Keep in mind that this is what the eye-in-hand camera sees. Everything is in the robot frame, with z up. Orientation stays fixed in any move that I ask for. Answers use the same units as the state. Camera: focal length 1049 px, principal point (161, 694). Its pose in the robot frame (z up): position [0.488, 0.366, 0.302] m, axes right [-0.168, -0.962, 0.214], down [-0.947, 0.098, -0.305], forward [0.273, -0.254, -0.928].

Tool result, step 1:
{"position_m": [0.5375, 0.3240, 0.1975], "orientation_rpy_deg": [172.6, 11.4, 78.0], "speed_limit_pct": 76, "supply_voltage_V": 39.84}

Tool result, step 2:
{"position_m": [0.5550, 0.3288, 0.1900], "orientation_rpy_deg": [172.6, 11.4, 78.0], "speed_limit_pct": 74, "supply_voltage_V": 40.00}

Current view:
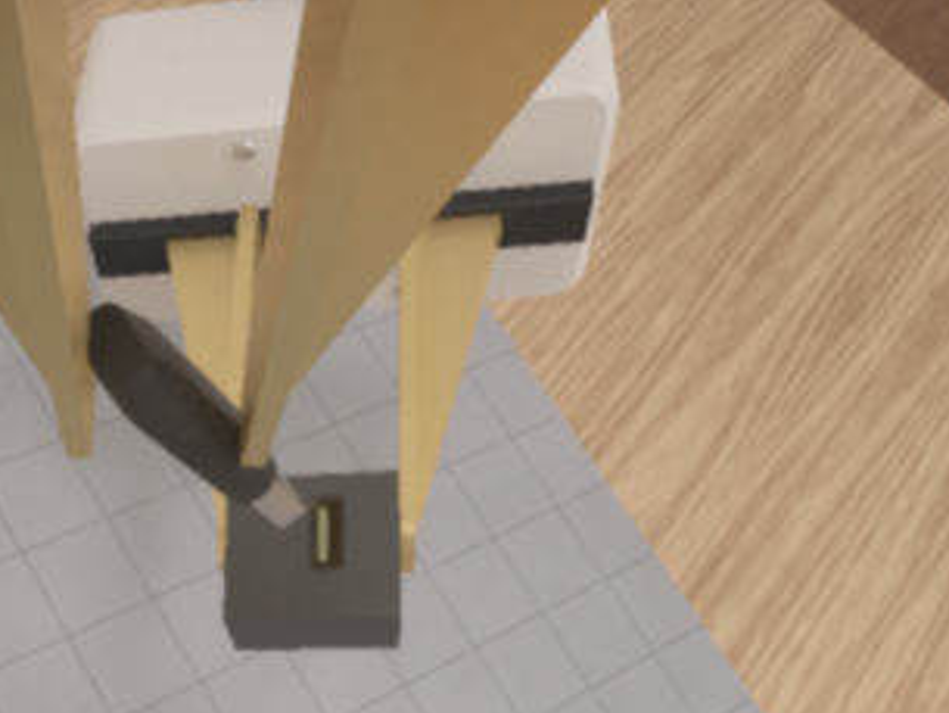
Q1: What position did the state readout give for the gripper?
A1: [0.5550, 0.3288, 0.1900]
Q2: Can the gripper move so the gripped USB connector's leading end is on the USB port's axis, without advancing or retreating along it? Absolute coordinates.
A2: [0.5586, 0.3222, 0.1929]
